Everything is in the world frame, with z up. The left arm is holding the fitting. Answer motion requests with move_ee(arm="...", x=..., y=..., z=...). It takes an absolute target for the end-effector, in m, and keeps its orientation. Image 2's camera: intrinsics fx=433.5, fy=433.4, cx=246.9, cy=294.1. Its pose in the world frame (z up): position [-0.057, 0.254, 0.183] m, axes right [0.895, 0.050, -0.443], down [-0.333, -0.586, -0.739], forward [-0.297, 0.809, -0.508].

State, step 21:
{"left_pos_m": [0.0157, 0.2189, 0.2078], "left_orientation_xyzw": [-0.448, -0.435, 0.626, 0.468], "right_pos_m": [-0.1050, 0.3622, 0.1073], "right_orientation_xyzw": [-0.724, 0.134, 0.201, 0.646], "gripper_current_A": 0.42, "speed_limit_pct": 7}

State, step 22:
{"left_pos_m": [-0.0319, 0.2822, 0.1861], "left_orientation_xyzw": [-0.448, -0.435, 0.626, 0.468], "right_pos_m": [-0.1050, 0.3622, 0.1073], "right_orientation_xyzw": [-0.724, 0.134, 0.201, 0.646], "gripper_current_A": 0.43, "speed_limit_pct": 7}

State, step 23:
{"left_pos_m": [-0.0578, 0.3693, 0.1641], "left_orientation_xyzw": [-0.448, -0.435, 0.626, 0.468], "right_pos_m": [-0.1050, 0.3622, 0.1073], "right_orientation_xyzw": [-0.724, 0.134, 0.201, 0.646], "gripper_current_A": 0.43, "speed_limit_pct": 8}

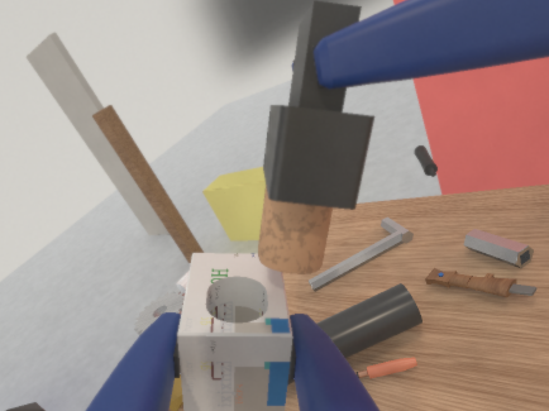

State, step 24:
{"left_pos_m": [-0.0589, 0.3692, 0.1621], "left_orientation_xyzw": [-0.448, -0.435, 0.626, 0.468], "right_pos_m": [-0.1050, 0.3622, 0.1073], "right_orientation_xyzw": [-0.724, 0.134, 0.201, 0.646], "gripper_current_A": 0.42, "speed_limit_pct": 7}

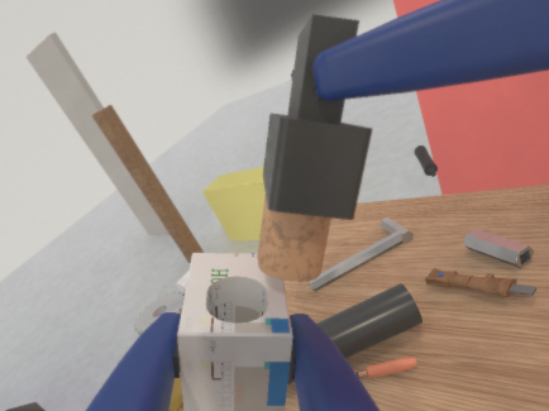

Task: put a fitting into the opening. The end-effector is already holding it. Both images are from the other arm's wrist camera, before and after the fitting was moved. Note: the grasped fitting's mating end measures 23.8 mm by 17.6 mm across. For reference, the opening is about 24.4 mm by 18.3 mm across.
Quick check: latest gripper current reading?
0.42 A
